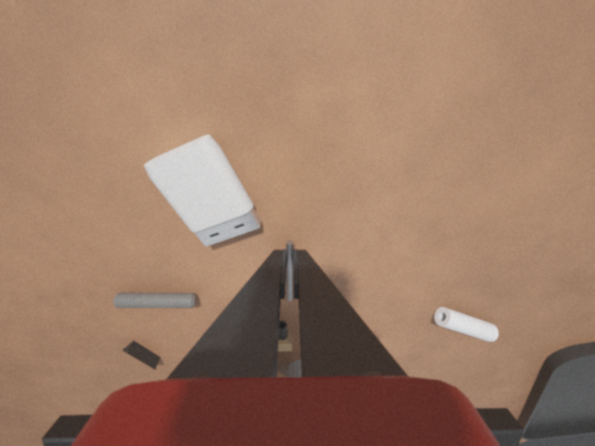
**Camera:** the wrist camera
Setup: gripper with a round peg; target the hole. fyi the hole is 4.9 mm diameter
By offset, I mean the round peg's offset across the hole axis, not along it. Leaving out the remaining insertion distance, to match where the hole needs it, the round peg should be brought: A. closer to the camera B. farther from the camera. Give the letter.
A

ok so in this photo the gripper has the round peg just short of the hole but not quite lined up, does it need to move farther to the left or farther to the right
farther to the left

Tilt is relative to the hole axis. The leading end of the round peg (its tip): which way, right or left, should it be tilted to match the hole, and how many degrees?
Right, 1.7°

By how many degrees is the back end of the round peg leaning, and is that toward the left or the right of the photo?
1.7°, toward the right.
